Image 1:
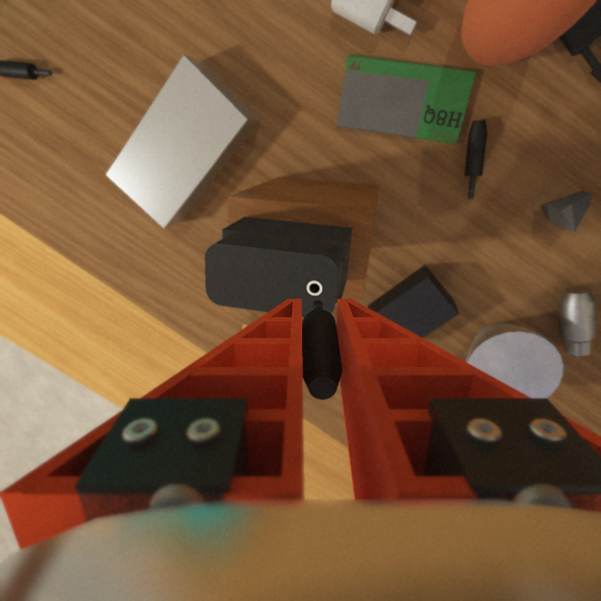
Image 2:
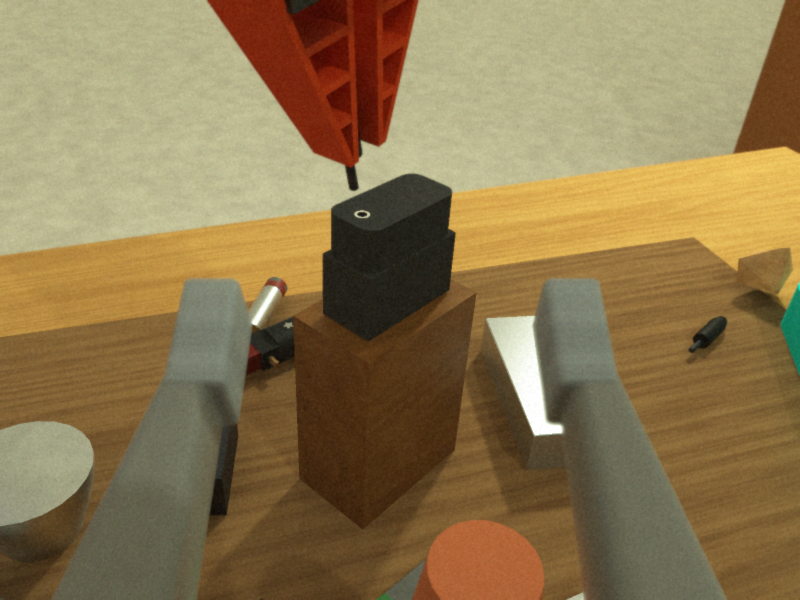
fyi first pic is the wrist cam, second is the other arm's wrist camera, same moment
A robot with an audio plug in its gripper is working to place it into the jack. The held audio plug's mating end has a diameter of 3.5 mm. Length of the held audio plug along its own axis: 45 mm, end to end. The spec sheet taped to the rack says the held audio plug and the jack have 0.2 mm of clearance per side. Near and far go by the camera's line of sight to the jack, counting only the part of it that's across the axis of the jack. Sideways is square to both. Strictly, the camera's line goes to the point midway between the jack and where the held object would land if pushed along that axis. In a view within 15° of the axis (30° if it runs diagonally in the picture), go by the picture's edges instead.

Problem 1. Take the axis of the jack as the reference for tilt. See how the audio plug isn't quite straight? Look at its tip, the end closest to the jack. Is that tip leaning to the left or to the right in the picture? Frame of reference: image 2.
Right
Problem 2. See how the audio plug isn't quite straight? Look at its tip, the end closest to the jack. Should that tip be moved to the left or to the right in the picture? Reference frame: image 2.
Left
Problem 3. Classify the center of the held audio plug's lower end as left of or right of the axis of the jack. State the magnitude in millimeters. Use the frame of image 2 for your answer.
Left, 3 mm
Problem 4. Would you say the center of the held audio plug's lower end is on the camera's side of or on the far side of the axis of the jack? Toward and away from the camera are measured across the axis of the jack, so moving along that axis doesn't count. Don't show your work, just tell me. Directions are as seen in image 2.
Camera's side
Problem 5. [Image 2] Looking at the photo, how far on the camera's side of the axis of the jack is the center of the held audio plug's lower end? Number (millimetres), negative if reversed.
1
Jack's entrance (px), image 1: (314, 288)
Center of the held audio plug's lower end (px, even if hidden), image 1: (317, 304)
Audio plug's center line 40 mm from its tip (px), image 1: (321, 375)
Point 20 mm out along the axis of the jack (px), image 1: (303, 309)
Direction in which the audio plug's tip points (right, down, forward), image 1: [0.01, -0.44, 0.90]
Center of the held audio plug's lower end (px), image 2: (354, 189)
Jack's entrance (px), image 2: (362, 214)
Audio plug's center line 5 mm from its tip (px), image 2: (352, 177)
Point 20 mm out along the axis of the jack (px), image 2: (363, 163)
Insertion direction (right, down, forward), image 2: [-0.05, 0.82, 0.58]
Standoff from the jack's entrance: 11 mm
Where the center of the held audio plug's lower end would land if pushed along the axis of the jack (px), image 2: (353, 215)
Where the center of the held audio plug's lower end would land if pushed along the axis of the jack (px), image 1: (322, 292)
